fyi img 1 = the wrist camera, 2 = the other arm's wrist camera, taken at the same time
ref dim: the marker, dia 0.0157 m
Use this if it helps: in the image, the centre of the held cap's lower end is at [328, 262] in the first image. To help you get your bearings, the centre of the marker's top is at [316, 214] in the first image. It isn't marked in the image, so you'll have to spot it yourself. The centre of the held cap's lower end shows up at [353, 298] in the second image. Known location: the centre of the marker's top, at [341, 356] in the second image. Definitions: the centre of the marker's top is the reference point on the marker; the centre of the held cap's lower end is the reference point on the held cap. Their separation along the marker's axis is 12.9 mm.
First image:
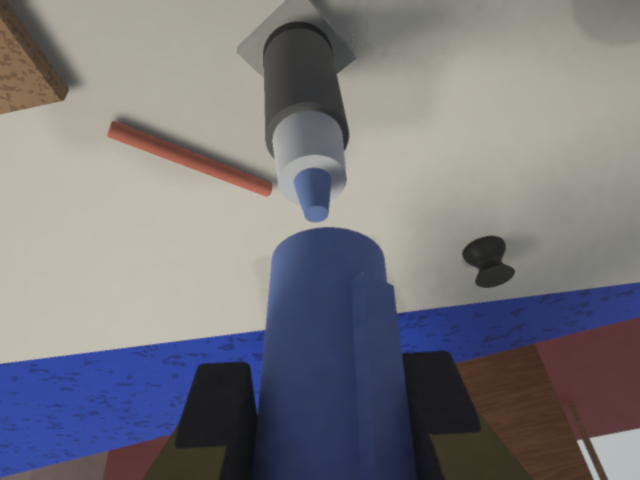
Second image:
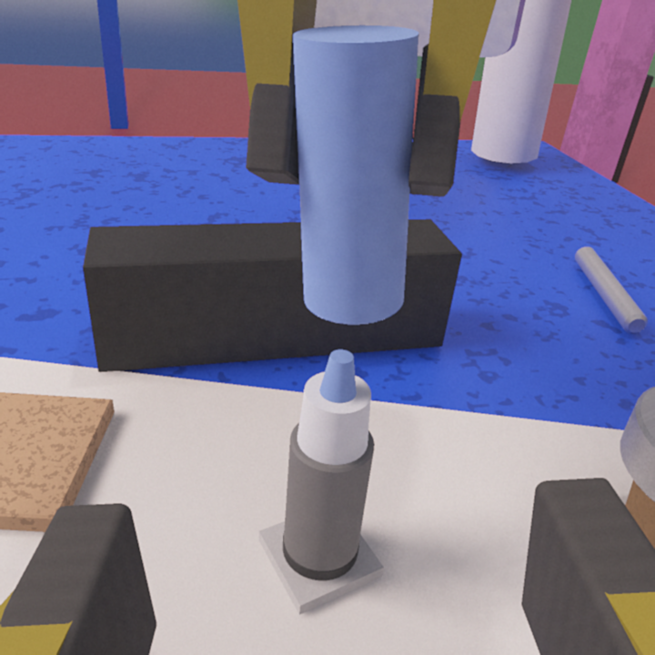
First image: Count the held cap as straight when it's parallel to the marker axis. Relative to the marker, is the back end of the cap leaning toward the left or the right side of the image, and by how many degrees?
Toward the left side, 5 degrees
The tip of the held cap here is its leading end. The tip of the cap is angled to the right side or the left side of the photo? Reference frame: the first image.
It is angled to the right side.
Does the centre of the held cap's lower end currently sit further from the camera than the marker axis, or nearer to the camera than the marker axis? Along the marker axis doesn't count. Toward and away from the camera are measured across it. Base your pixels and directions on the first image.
nearer
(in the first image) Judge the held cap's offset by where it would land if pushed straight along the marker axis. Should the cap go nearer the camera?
No
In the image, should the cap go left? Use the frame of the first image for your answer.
Yes
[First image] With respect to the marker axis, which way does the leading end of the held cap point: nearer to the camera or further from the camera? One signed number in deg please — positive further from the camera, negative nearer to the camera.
0
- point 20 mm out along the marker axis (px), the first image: [326, 303]
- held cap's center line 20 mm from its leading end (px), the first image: [329, 375]
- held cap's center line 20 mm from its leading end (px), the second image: [354, 200]
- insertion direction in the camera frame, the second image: [-0.08, 0.84, 0.54]
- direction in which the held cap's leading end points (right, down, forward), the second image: [0.02, 0.84, 0.54]
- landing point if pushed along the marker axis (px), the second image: [347, 352]
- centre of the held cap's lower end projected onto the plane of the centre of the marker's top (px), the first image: [321, 208]
